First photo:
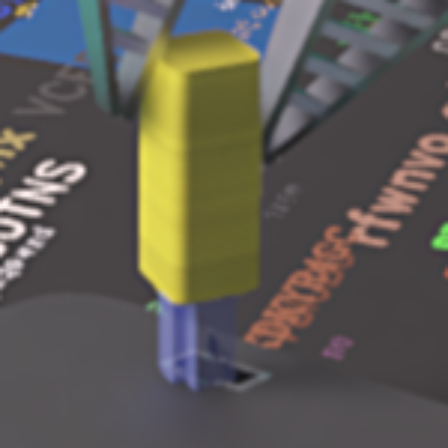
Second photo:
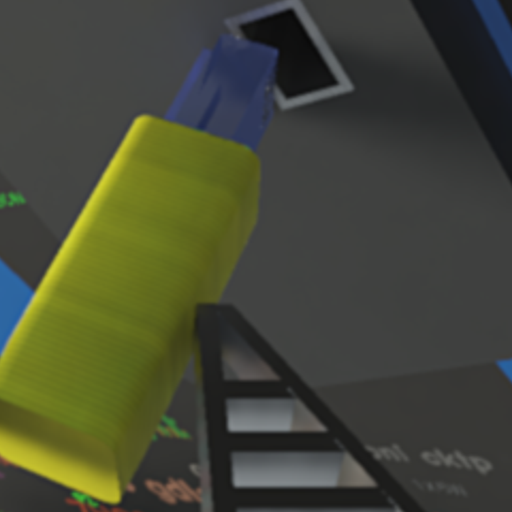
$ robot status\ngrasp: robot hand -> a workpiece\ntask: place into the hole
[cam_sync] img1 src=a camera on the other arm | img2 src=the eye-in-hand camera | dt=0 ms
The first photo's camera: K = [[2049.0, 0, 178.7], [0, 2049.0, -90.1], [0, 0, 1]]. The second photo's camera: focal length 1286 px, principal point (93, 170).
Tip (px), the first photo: (199, 369)
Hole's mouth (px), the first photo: (215, 369)
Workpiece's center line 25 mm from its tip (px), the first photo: (200, 218)
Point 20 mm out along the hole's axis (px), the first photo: (231, 243)
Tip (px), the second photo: (248, 74)
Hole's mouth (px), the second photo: (289, 54)
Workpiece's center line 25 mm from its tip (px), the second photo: (162, 237)
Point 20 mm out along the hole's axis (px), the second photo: (257, 178)
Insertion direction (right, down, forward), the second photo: [0.27, -0.70, 0.66]
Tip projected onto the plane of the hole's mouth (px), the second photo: (250, 67)
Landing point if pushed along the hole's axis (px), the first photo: (198, 377)

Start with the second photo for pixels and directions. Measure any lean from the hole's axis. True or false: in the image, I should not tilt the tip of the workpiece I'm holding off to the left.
False

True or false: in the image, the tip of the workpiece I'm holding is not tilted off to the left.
True

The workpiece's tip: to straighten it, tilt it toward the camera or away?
Away, by 7.5°.

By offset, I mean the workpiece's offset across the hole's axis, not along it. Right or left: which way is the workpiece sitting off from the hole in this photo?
left

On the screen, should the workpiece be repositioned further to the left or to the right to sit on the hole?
It should be repositioned further to the right.

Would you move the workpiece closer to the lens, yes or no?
Yes

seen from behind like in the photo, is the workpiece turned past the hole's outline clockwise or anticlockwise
clockwise

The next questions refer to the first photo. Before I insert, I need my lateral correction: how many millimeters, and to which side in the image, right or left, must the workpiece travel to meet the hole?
2 mm, right

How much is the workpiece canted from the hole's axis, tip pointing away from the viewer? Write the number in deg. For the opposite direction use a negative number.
10.4

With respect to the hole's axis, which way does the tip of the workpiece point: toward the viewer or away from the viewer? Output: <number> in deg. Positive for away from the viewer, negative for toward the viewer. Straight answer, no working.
10.4

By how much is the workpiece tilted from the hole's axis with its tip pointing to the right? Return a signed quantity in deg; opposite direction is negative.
6.0
